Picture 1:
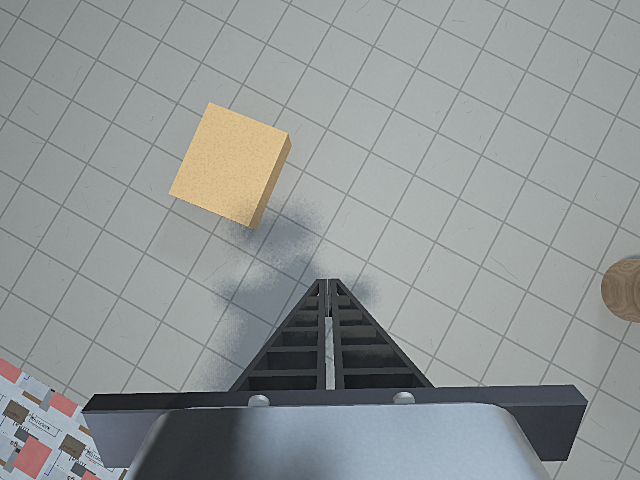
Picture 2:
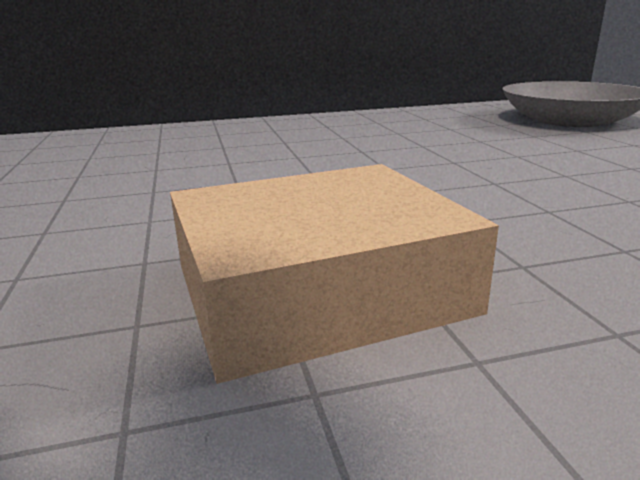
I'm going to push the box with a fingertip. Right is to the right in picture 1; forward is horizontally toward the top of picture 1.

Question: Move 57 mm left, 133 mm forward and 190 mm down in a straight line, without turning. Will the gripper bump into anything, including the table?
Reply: Yes.
